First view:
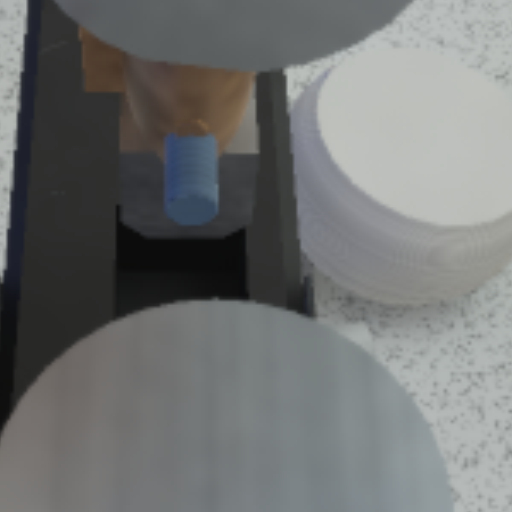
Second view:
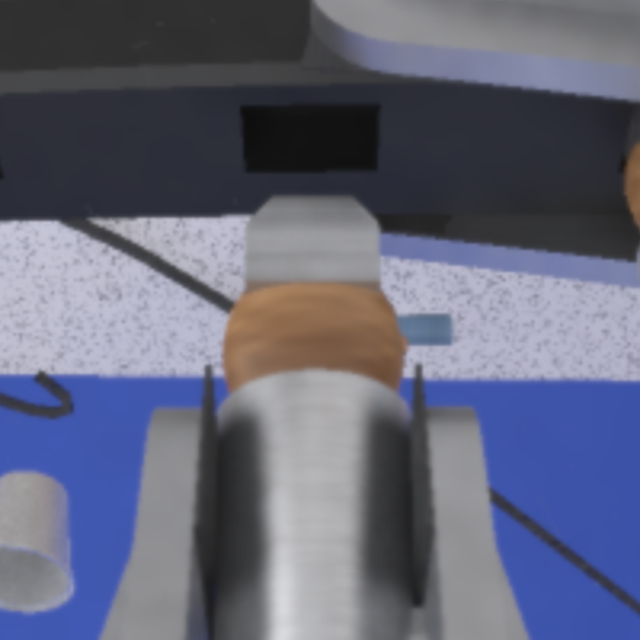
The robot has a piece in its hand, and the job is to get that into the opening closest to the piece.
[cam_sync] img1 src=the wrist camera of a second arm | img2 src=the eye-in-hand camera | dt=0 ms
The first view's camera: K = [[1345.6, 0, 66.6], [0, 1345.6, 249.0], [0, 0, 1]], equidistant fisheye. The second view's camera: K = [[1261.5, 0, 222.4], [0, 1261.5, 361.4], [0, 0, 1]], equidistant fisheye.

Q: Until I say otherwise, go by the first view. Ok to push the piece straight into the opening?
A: Yes. It's lined up and straight, so guide it straight in.
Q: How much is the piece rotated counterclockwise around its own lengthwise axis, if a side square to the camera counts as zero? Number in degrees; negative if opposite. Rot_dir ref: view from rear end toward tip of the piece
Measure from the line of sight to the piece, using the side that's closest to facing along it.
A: 2.1
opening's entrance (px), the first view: (181, 279)
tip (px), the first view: (184, 192)
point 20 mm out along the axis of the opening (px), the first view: (186, 119)
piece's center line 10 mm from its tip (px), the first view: (186, 105)
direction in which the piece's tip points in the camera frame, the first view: [0.05, 0.59, 0.80]
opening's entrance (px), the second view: (310, 139)
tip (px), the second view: (311, 213)
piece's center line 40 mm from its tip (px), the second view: (314, 543)
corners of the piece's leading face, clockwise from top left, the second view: (271, 197), (351, 196), (350, 230), (273, 231)
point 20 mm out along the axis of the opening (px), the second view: (312, 274)
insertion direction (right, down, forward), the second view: [0.03, -0.82, 0.57]
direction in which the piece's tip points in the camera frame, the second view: [0.03, -0.82, 0.57]
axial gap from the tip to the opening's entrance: 11.5 mm
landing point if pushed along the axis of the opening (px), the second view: (310, 139)
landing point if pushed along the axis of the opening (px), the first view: (181, 279)
